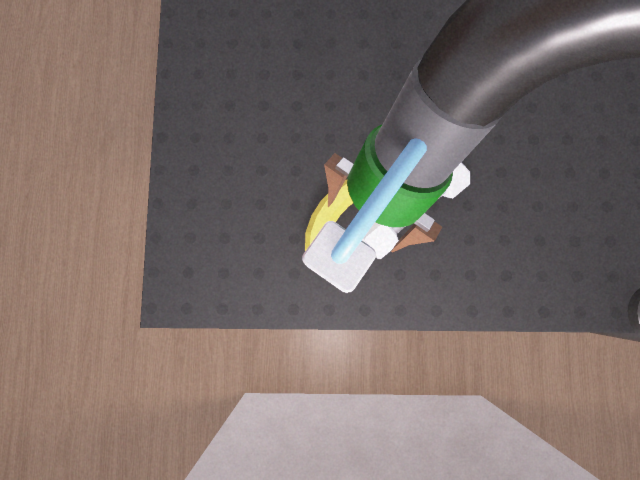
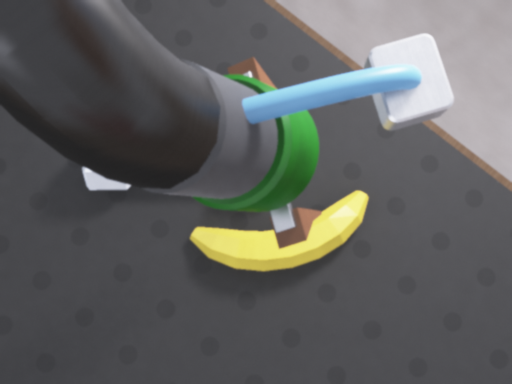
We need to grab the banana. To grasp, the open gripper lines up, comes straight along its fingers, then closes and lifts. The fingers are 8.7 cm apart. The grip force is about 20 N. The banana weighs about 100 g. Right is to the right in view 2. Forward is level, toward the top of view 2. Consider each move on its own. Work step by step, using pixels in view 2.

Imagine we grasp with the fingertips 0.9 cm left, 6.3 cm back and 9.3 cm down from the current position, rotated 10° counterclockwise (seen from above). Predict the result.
Open fingertips: (259, 208) and (302, 298)
Their height above the table: 3.9 cm
Way in: clear.
Between the pads: nothing. They close 0.6 cm short of it.
Answer: The fingers miss it, and close on air.

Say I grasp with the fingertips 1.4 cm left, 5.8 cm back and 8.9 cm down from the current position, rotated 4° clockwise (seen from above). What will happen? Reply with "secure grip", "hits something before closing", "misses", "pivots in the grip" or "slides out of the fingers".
Open fingertips: (265, 199) and (286, 296)
Their height above the table: 4.2 cm
Way in: clear.
Between the pads: nothing. They close 0.9 cm short of it.
Answer: misses
